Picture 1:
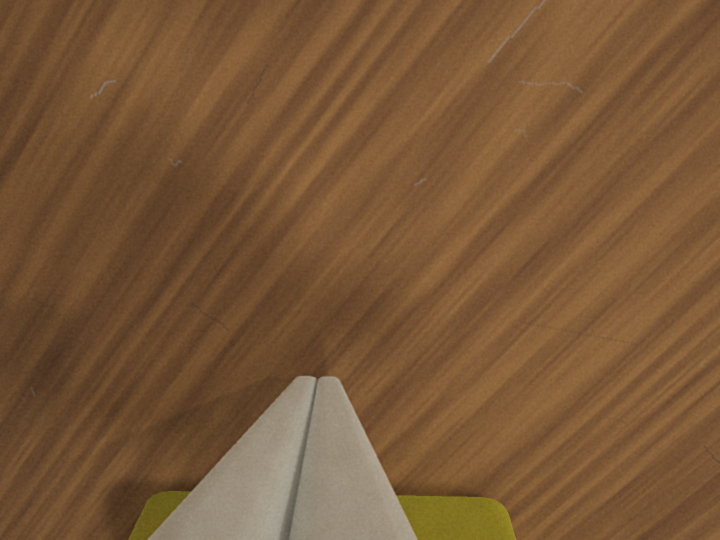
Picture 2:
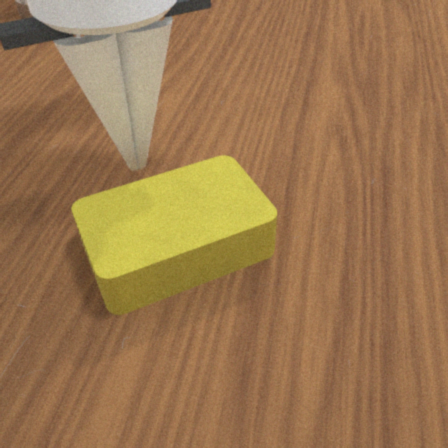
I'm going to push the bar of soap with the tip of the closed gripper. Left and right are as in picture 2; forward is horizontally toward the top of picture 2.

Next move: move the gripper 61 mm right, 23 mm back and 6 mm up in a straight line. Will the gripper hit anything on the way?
Yes
